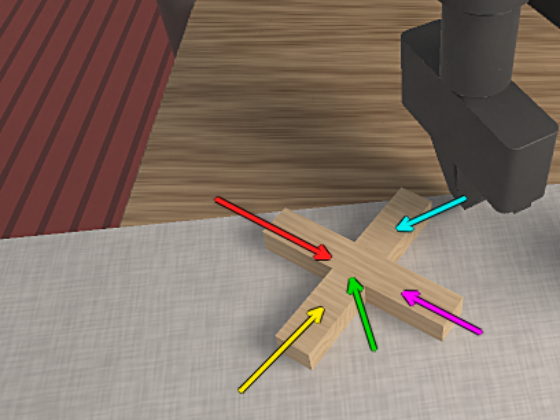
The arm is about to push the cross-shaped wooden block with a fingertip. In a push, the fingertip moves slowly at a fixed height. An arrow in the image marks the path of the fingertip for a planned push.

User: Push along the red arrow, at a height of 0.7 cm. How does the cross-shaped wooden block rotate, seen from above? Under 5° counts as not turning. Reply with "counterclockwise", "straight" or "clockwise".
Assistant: straight
